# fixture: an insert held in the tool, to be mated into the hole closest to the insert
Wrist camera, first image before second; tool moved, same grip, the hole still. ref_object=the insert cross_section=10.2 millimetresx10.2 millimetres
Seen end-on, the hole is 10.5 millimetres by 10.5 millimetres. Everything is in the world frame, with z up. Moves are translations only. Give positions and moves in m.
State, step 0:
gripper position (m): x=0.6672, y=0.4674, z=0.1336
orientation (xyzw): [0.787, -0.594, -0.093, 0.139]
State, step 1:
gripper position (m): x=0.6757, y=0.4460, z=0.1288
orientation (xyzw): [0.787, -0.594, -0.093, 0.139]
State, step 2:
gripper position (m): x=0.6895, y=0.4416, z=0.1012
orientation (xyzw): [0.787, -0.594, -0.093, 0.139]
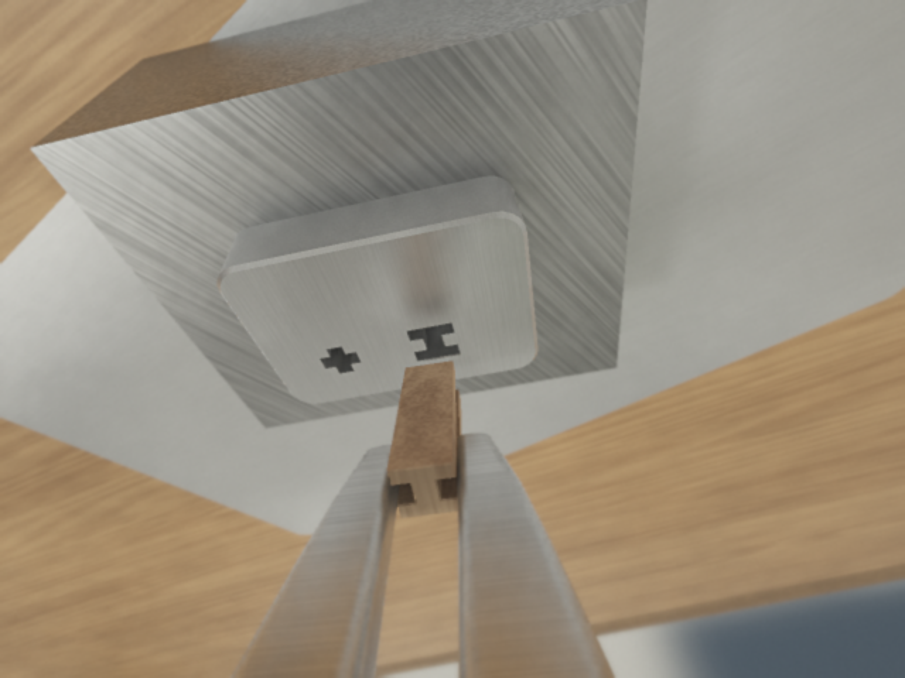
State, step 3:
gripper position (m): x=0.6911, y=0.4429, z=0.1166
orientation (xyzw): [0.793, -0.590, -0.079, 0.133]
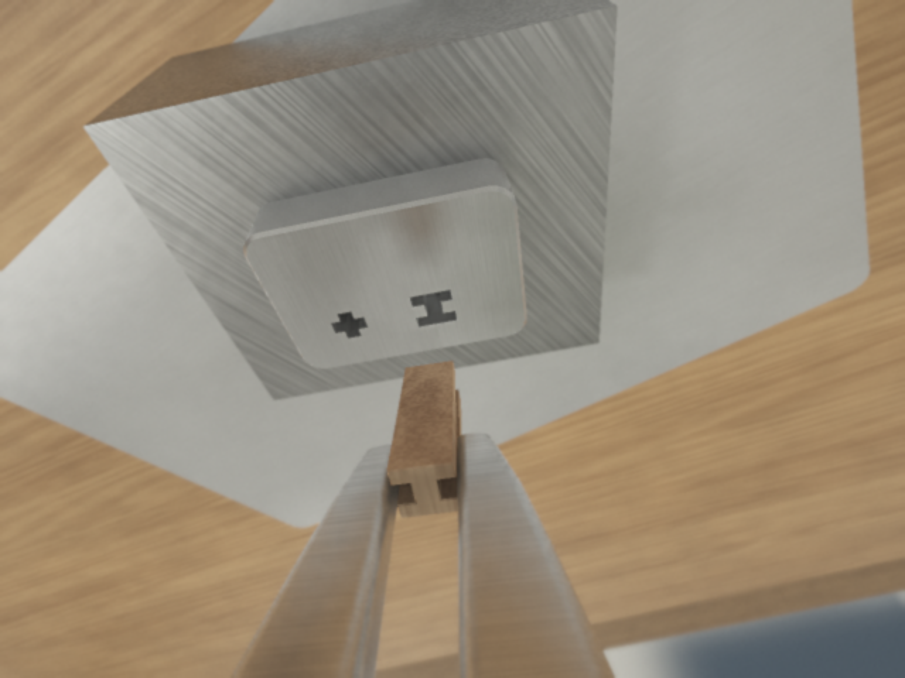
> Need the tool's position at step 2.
x=0.6895, y=0.4416, z=0.1012
